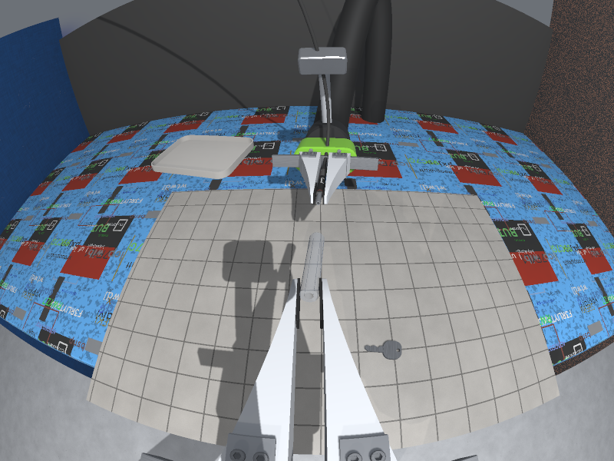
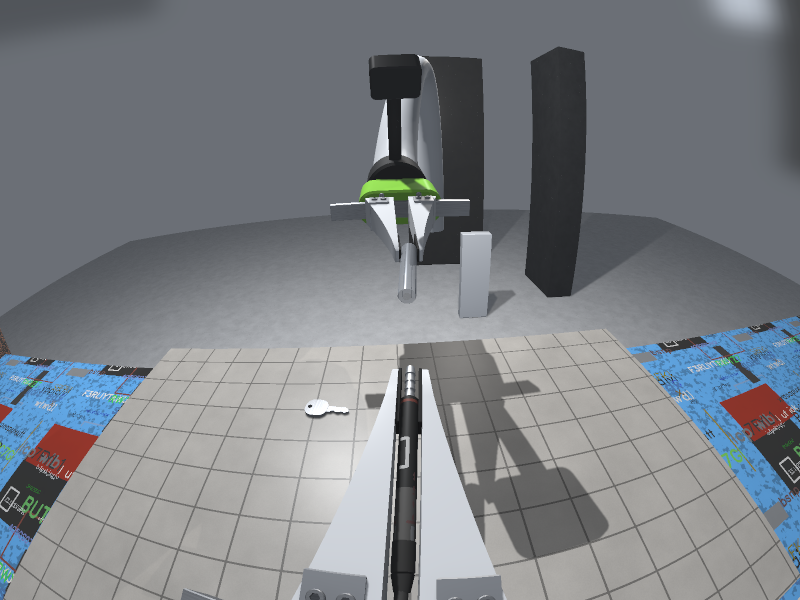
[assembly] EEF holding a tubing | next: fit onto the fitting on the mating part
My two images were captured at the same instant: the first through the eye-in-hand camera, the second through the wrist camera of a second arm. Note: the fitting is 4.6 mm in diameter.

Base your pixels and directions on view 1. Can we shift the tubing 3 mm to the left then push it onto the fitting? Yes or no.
Yes. It's already straight, so go ahead.

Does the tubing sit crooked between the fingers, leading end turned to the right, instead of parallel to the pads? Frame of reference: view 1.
Yes
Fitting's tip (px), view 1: (318, 203)
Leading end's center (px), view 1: (317, 238)
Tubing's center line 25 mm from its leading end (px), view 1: (313, 262)
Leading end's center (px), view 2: (406, 296)
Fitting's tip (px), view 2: (410, 368)
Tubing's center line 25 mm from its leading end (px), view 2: (408, 271)
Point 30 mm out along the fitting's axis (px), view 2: (411, 322)
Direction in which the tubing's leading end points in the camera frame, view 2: [-0.04, 0.61, -0.79]
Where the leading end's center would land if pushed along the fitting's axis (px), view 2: (403, 367)
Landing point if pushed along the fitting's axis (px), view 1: (321, 203)

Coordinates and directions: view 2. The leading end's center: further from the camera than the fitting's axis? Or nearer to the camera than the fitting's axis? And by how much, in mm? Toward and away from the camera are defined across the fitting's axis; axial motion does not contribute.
0 mm
